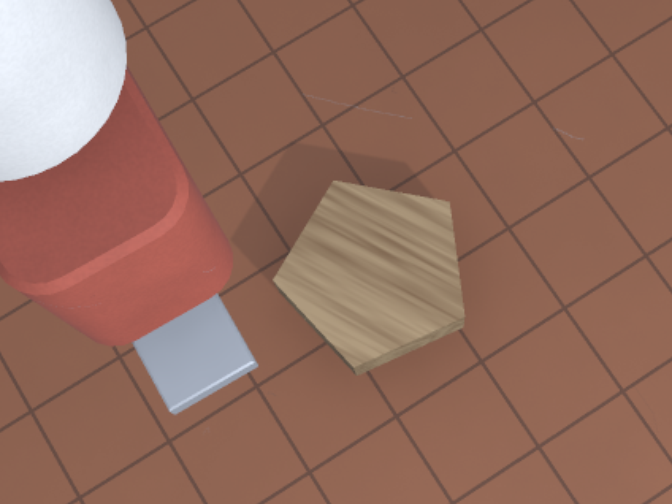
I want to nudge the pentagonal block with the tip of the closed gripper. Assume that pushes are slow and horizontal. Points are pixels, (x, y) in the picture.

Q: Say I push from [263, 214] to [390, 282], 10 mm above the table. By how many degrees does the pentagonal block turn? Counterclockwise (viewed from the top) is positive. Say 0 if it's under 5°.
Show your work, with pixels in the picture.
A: In the picture, it goes mostly right.
The center of mass is at [375, 274].
The push's line passes through the center of mass.
Pushing right, through the center of mass, slides it with almost no turn.
Answer: 0
